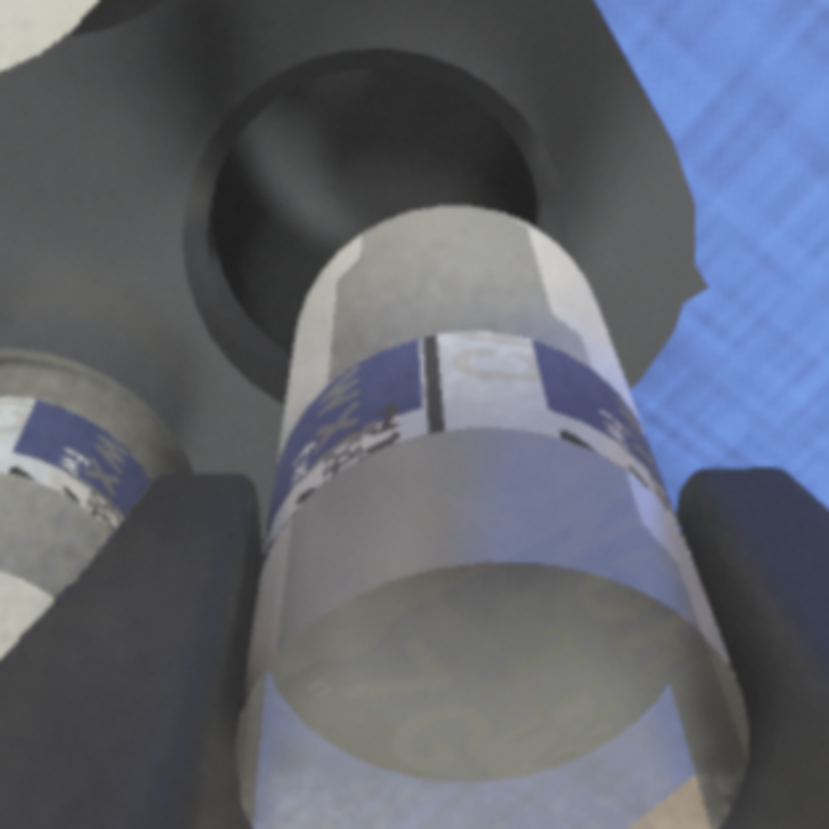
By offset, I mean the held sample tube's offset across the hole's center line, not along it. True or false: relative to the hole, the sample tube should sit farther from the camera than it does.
False
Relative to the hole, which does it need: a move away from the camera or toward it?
toward
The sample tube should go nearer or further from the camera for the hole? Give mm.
Nearer, 7 mm.
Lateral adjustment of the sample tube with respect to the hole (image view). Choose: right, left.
Left
